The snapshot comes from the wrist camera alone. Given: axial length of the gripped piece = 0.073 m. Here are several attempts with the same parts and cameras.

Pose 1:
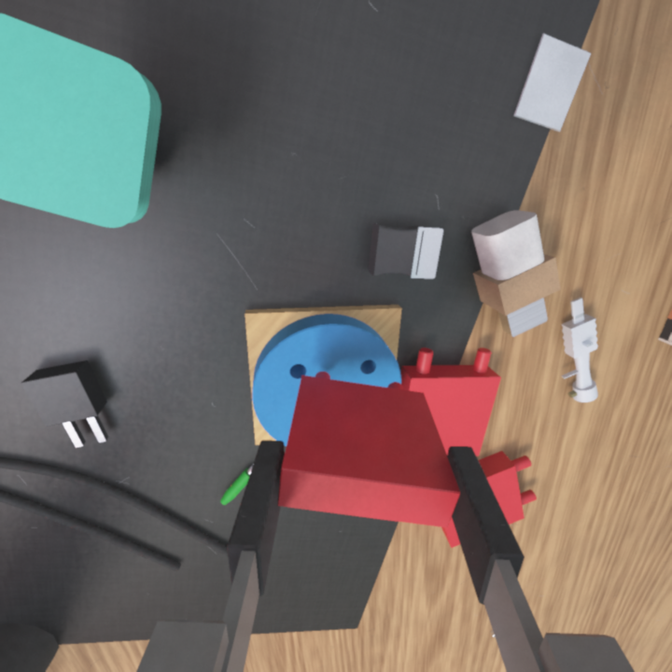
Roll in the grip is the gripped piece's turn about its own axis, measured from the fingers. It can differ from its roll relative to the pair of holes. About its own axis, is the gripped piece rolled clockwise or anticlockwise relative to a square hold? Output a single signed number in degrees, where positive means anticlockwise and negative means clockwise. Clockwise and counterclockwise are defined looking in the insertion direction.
-8
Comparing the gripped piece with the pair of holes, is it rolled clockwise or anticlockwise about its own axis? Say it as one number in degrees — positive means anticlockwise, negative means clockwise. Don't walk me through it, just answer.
-8
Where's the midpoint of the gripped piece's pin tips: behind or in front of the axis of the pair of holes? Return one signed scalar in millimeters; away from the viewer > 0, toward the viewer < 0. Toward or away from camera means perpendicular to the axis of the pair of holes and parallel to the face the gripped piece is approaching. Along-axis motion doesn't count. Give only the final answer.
7
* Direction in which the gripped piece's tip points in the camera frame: [0.02, -0.39, 0.92]

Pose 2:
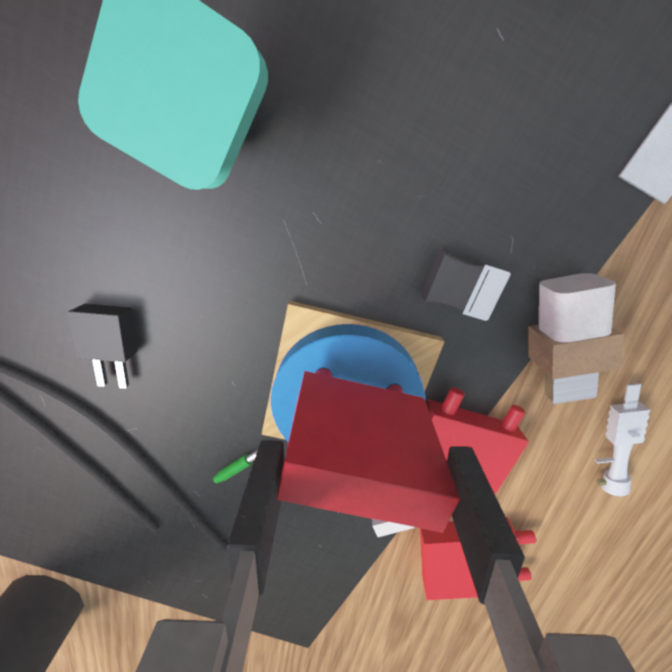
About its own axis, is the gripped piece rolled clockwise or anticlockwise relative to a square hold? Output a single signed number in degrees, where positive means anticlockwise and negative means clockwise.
-13
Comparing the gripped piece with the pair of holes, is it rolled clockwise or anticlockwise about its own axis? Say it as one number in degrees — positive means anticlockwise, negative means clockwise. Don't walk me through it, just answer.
0
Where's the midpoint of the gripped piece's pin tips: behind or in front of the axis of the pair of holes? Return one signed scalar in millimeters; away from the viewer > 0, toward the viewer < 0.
0
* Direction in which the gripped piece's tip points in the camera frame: [0.02, -0.39, 0.92]

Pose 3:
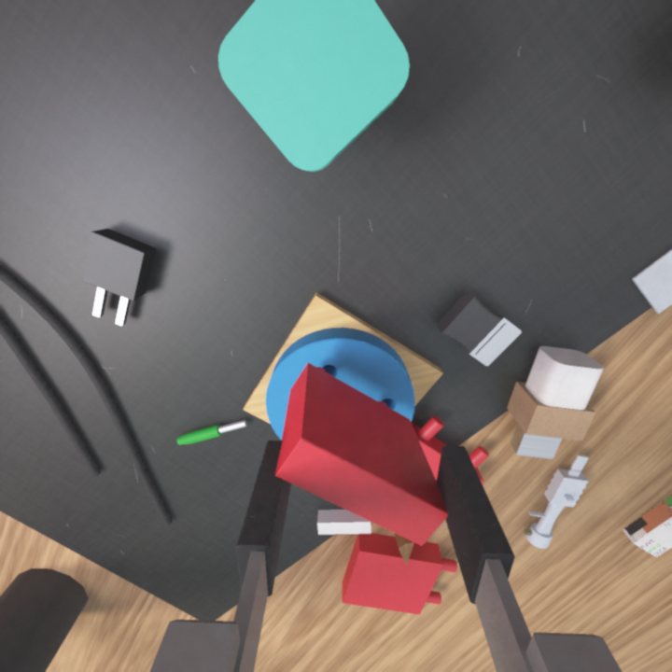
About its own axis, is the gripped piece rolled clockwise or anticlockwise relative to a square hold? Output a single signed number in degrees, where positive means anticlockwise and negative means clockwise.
-31
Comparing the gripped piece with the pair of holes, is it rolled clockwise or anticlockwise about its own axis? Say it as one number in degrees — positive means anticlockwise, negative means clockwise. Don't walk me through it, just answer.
0
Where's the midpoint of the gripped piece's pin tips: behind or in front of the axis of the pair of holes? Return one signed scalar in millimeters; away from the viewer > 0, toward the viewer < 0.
-3
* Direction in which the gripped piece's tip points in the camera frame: [-0.04, -0.32, 0.95]

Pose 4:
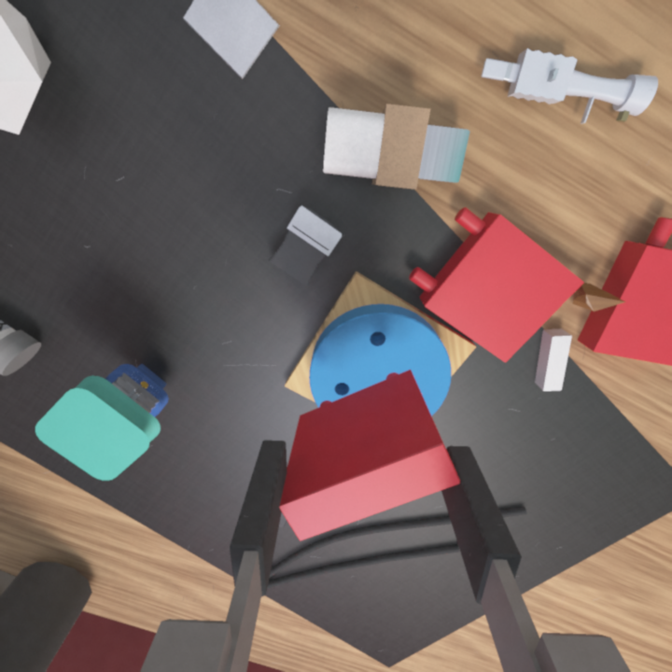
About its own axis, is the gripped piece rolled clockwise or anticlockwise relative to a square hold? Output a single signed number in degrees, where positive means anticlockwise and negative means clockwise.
27
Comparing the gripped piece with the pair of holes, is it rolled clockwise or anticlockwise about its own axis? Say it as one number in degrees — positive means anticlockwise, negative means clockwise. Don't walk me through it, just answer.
-33
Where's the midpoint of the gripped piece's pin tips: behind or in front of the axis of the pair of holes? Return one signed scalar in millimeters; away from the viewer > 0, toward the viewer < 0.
5
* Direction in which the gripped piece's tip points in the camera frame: [0.03, -0.29, 0.96]

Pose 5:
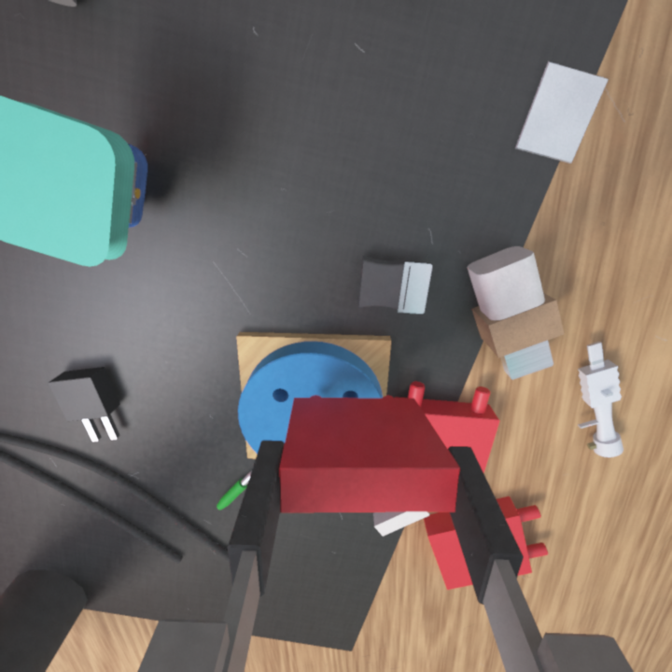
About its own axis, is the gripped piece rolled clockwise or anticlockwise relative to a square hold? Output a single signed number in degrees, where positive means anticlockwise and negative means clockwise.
0
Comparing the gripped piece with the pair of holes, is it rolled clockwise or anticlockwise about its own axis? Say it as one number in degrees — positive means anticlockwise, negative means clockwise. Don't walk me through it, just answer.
0
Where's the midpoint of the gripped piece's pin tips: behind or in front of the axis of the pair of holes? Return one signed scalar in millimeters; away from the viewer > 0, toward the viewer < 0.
-1
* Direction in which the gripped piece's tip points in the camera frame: [-0.04, -0.21, 0.98]

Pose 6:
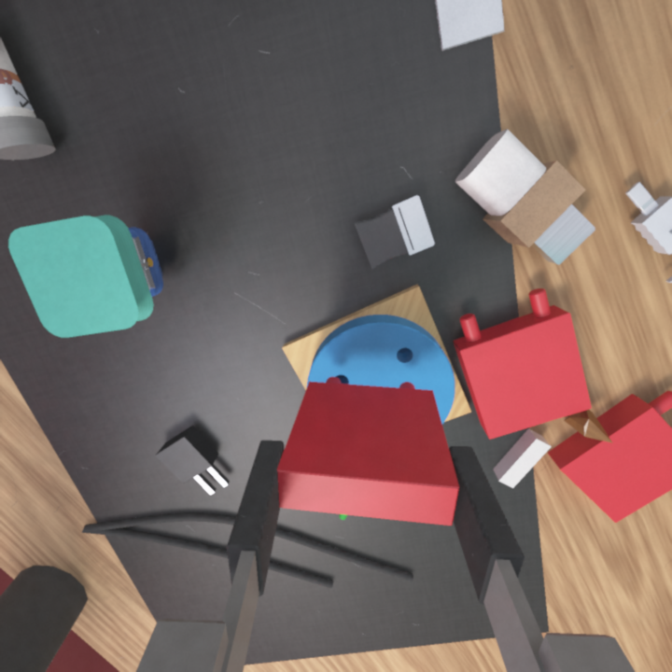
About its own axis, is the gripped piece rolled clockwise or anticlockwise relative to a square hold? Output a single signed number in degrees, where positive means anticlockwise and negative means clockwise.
0
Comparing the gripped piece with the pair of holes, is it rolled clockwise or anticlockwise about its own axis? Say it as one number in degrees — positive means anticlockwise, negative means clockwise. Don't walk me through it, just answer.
-27
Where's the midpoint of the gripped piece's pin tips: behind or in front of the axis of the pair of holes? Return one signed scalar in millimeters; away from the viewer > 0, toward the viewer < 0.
4
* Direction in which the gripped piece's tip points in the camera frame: [0.11, -0.37, 0.92]

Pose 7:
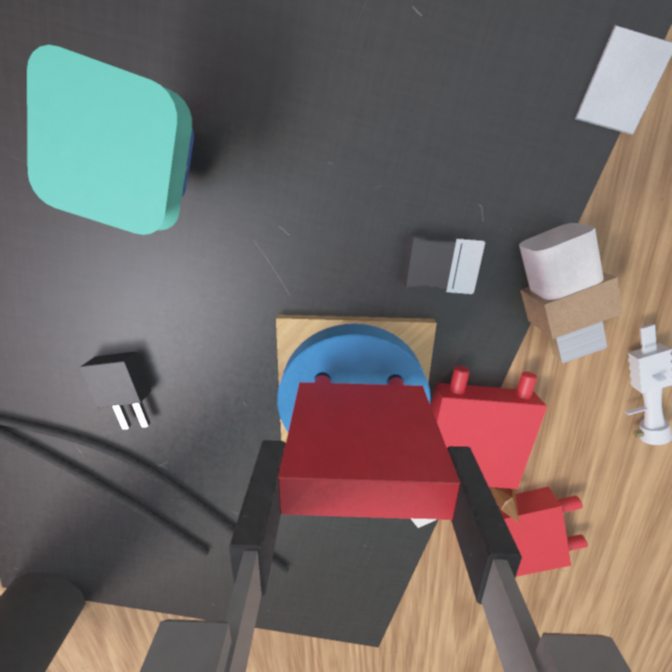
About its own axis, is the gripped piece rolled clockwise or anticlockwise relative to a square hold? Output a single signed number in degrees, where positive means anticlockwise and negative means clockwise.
0
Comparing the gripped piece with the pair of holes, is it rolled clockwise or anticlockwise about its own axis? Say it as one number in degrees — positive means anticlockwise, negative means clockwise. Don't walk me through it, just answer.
0
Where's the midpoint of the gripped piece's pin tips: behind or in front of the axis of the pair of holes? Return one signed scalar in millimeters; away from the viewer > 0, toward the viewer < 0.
0
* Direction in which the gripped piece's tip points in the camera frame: [0.02, -0.39, 0.92]
